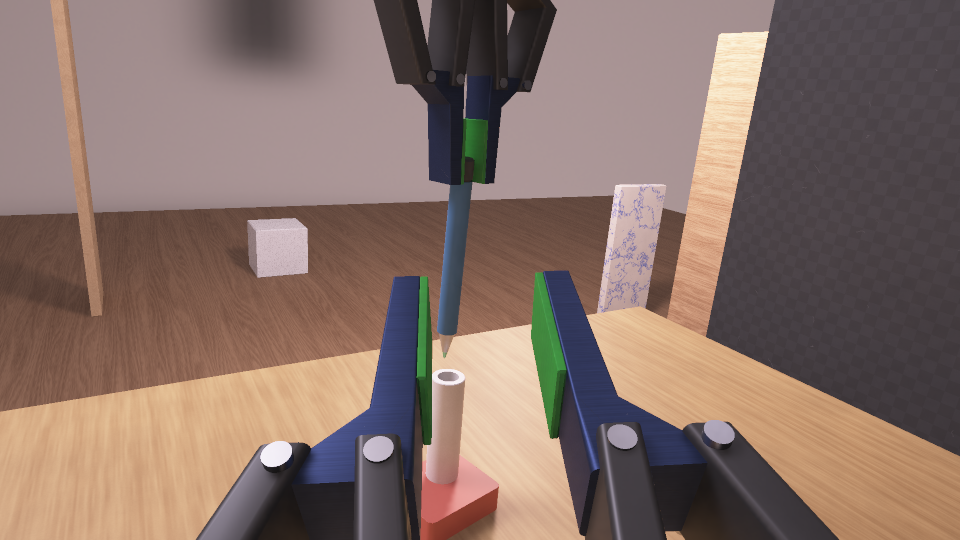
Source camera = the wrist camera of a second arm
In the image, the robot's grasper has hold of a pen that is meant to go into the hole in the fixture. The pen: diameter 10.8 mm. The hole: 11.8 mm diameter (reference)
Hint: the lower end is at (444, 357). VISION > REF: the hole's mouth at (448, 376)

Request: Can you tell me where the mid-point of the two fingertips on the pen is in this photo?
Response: (461, 181)
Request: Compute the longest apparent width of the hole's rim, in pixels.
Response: 22
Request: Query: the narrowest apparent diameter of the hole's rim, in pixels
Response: 10
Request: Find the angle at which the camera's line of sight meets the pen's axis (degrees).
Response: 61
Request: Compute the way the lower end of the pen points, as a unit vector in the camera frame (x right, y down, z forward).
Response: [-0.11, 0.93, 0.34]
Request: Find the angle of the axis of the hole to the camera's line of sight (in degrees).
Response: 62
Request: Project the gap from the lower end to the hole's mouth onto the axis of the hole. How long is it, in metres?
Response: 0.0093 m
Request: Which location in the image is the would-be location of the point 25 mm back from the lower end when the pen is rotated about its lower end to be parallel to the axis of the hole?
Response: (447, 315)
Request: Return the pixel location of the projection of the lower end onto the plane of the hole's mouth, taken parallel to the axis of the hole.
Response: (443, 373)
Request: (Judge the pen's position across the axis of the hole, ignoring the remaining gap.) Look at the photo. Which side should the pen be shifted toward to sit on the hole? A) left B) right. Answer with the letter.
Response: B
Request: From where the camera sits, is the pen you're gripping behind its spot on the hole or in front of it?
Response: Behind
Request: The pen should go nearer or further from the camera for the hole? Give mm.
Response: Nearer, 3.7 mm.
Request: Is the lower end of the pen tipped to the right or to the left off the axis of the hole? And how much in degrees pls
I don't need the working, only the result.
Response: 2° left
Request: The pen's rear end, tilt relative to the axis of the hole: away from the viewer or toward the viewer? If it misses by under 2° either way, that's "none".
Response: Toward
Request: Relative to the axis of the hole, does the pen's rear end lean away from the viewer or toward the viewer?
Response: Toward
